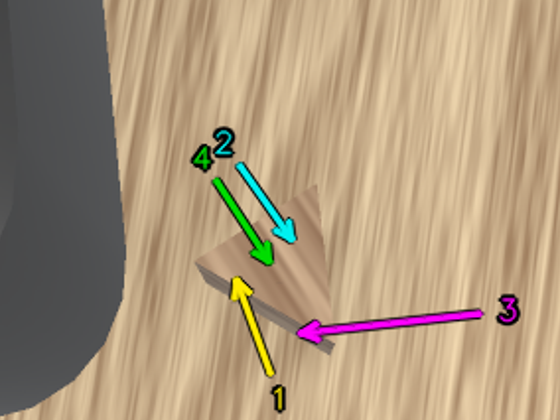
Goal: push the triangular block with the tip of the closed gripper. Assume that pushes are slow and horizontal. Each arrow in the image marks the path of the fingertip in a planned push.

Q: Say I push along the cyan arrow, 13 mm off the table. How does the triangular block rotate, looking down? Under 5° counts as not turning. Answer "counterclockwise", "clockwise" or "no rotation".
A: clockwise
